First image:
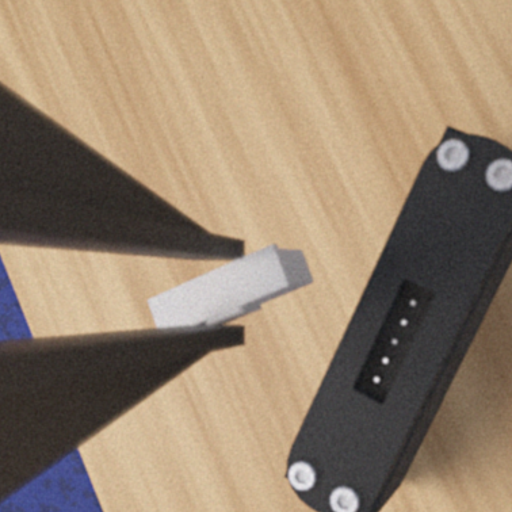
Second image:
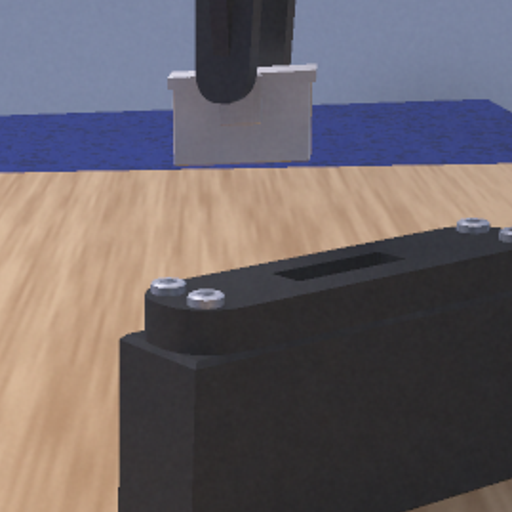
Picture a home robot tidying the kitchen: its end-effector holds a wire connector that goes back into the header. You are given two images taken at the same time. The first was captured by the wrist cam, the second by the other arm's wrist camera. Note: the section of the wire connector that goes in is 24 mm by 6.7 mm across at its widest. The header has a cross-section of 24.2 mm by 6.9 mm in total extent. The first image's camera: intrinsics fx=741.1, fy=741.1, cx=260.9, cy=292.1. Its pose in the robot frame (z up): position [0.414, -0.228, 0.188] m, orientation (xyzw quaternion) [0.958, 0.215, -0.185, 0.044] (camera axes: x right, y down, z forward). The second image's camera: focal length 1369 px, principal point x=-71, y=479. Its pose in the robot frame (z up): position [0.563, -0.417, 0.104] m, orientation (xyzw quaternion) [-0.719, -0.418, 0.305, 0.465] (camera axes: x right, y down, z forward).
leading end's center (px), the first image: x=252, y=289
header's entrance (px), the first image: x=393, y=342
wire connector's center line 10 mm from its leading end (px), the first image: x=229, y=291
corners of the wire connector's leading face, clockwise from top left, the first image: x=194, y=295, x=302, y=248, x=315, y=282, x=205, y=327
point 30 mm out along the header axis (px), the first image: x=353, y=355
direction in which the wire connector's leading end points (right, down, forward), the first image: [0.39, -0.05, 0.92]
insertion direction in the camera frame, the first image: [0.37, 0.00, 0.93]
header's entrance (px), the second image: x=339, y=266
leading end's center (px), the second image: x=242, y=160
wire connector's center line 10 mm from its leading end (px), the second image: x=242, y=103
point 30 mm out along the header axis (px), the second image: x=351, y=84
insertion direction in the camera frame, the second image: [0.05, 0.92, 0.38]
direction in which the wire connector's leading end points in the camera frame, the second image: [0.09, 0.91, 0.40]
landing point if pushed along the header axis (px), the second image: x=239, y=240
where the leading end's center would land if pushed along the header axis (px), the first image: x=280, y=289

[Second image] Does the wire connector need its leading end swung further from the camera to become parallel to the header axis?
no

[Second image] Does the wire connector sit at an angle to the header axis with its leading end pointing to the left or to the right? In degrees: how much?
2.0° right

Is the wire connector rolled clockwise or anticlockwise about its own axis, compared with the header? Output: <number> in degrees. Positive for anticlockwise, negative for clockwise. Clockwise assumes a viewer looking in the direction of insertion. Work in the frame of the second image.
-43.5

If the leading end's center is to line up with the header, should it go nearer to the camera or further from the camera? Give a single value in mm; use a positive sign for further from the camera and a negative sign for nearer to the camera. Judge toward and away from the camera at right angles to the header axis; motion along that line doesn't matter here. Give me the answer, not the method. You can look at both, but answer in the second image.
-18.6

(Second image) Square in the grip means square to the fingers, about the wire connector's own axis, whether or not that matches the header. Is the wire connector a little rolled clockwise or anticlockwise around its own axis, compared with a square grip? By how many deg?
21.1° anticlockwise
